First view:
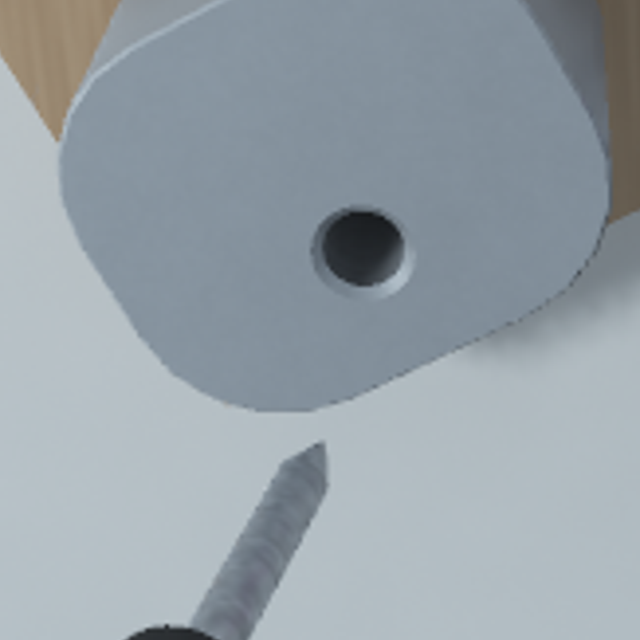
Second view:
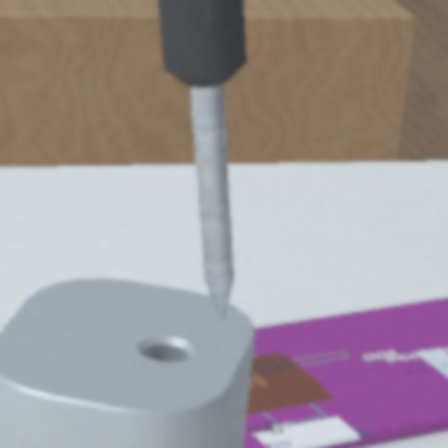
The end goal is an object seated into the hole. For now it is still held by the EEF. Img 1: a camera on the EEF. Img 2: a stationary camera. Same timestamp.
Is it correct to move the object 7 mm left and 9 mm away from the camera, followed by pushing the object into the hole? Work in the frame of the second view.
No. Swing the object's back end 8.2 degrees right and 5.4 degrees away from the camera, pivoting on its leading end. Then make that move, and push it straight in.
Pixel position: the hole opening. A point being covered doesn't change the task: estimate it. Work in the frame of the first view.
x=362, y=253
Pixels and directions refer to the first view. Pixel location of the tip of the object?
x=322, y=444
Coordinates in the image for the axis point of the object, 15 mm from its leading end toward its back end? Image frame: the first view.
x=267, y=543
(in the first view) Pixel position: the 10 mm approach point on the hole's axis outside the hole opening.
x=353, y=313
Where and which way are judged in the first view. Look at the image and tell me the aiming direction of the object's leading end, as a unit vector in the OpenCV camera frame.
[0.29, -0.28, 0.91]
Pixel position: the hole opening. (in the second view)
x=166, y=349
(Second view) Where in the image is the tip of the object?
x=222, y=318
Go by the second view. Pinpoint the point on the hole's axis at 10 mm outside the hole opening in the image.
x=172, y=280
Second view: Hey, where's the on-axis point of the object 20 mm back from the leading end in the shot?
x=212, y=174
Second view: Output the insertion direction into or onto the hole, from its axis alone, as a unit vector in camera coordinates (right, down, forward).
[-0.07, 0.90, 0.43]
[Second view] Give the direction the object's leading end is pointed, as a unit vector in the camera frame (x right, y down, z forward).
[0.08, 0.86, 0.51]
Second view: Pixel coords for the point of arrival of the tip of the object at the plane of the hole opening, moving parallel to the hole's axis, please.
x=215, y=384
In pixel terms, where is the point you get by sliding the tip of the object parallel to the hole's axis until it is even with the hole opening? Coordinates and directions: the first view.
x=332, y=384
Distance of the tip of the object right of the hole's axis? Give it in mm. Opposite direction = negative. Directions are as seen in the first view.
-1
